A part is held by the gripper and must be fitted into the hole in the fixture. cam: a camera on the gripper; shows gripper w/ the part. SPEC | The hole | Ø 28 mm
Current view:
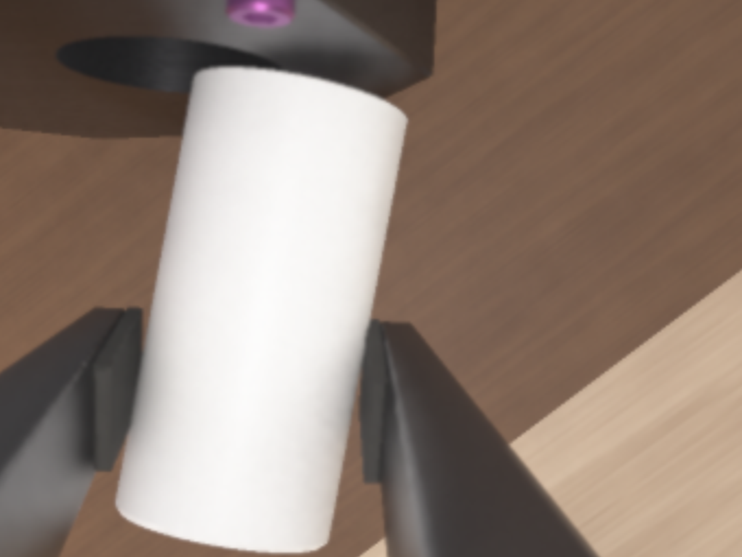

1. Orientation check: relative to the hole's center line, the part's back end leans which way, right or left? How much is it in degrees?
8 deg left
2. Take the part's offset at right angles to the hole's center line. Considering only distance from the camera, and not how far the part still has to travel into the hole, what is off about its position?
It is too far from the camera
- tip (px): x=301, y=101
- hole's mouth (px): x=172, y=67
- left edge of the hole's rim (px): x=56, y=58
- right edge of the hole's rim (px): x=285, y=75
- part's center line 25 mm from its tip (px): x=265, y=292
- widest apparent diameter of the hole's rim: 230 px
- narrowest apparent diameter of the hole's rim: 54 px
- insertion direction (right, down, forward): [0.05, -1.00, -0.02]
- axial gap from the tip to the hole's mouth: 2.0 mm
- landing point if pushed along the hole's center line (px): x=301, y=85
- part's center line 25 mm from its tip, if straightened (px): x=291, y=295
